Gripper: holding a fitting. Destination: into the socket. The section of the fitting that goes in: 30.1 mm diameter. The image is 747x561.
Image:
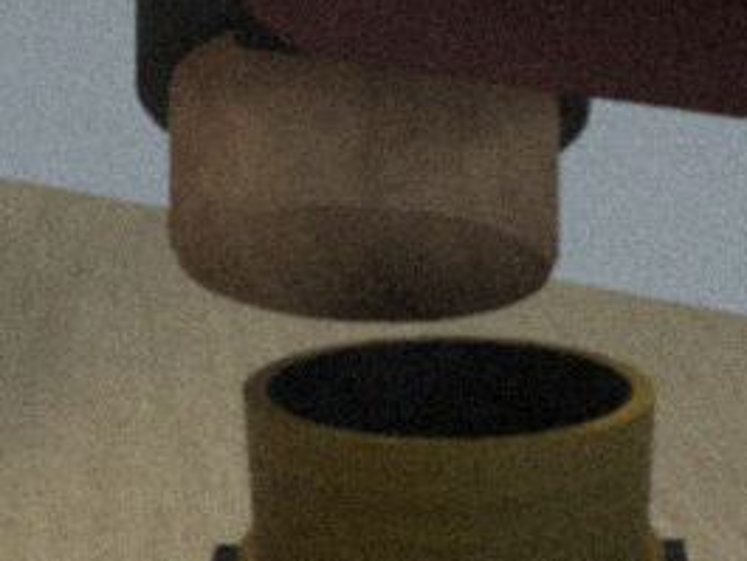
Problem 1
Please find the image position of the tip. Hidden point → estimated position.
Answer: (367, 271)

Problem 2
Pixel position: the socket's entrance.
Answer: (451, 384)

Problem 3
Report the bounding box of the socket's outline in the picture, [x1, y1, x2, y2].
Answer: [266, 340, 631, 439]

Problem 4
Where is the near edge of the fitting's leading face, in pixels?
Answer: (363, 205)

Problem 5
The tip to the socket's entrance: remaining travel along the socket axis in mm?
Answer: 9.8 mm

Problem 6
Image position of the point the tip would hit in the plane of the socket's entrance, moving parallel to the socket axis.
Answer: (372, 393)

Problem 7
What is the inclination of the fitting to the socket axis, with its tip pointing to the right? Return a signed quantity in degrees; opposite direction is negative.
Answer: -1

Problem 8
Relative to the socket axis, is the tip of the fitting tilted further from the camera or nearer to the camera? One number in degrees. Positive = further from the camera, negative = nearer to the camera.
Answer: -29

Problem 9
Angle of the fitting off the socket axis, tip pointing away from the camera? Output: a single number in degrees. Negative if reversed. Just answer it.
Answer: -29

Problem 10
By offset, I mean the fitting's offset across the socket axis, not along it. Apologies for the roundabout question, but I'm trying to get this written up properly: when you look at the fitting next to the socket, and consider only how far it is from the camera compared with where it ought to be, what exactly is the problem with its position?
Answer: It's too close to the camera

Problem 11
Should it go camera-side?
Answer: No.
